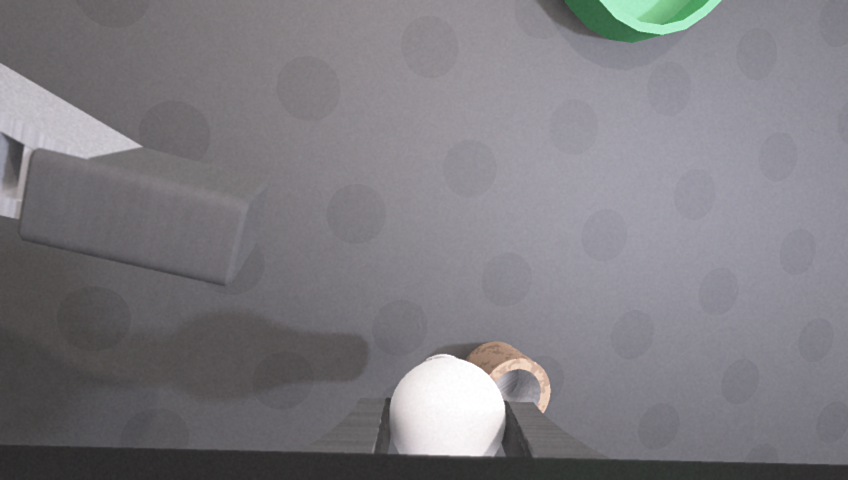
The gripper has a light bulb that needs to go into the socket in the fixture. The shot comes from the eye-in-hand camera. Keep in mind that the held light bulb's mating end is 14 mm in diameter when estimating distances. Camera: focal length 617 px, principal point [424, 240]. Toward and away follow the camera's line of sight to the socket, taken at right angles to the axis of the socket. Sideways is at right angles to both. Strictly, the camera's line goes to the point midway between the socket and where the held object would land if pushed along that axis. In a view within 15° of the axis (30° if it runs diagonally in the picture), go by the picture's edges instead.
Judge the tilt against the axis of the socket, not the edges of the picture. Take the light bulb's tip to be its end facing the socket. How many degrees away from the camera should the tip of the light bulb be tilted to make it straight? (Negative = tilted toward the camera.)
-16.6°

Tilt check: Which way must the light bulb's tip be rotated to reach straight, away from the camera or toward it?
The tip must be rotated 16.6° toward the camera.

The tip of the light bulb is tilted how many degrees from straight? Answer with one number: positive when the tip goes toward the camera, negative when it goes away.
-16.6°

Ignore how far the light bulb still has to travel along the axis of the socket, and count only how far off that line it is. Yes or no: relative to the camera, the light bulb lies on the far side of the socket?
No

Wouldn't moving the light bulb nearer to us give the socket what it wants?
No
